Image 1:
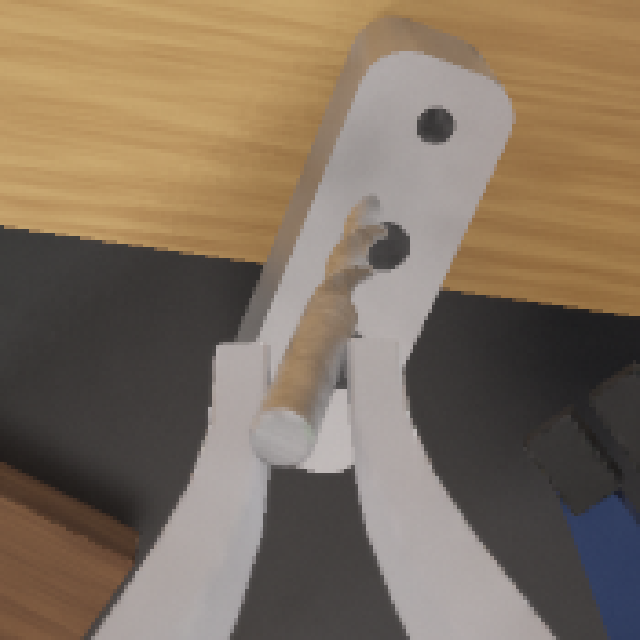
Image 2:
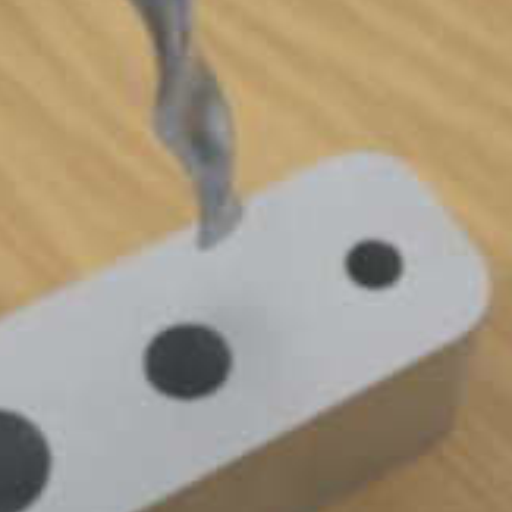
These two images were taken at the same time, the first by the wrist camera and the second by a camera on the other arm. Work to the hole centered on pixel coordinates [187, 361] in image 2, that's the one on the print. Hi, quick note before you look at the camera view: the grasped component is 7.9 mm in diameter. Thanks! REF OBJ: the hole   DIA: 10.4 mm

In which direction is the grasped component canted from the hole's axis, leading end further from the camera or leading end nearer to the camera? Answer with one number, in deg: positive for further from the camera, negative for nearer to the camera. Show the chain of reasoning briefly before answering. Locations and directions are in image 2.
If it were straight, the grasped component would be seen about 35° from end-on
It's seen about 44° from end-on
Its back end leans 44 - 35 = 9° further from the camera, so its leading end points nearer to the camera
Final answer: -9
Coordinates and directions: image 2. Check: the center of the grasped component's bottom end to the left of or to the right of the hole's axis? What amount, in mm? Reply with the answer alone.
5.8 mm right
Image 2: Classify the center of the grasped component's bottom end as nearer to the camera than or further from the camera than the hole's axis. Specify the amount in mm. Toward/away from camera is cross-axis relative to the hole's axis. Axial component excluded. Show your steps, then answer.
Image 2: leading end at (220, 225), hole at (187, 361)
Image 1: leading end at (372, 214), hole at (383, 246)
Let g be the gap along the axis, d the offset away from image 2's camera, and s the offset to the right in image 2
s ≈ 5.8 mm
In image 2 it looks 14.2 mm out along the axis: 0.49 g + 0.87 d - 0.03 s = 14.2
In image 1 it looks -6.1 mm out along the axis: 0.38 g - 0.76 d - 0.52 s = -6.1
Solving: g = 11.7 mm, d = 9.9 mm
Final answer: 9.9 mm further
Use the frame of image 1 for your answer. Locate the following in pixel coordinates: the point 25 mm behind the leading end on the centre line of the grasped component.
(353, 261)
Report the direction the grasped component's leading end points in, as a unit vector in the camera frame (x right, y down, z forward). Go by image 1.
[0.17, -0.34, 0.92]
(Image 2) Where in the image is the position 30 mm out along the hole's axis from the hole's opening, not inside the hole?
(160, 208)
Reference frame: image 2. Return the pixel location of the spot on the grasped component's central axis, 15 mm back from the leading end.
(192, 123)
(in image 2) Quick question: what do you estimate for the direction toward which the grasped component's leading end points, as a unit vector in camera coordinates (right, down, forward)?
[0.09, 0.49, 0.86]
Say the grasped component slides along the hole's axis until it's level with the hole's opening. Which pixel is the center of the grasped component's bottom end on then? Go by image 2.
(226, 283)
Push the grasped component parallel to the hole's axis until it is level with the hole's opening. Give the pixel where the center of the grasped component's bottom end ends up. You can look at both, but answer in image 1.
(368, 192)
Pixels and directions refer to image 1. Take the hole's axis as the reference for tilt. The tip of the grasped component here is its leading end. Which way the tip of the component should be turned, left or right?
It should be turned to the left.
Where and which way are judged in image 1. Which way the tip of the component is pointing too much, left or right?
It points too much to the right.
